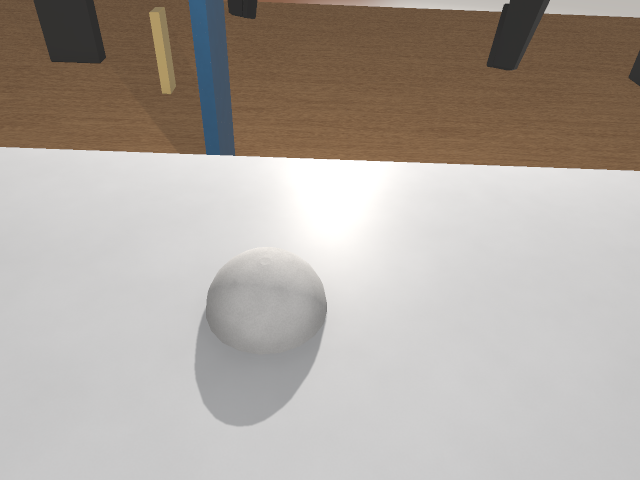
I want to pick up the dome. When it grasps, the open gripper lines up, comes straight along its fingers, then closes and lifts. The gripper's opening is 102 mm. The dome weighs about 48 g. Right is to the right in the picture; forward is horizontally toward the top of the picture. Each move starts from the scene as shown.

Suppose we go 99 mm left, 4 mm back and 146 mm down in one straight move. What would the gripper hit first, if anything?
The dome

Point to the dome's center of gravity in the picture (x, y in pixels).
(266, 290)

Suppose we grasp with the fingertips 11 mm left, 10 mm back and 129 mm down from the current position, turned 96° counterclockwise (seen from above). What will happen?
A finger catches its edge, and pushes it aside.

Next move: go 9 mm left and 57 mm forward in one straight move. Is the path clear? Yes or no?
Yes

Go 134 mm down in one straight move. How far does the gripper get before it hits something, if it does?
About 125 mm

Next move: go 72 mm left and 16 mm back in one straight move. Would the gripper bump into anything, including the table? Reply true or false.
false

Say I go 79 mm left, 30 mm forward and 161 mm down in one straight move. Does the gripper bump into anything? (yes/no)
yes
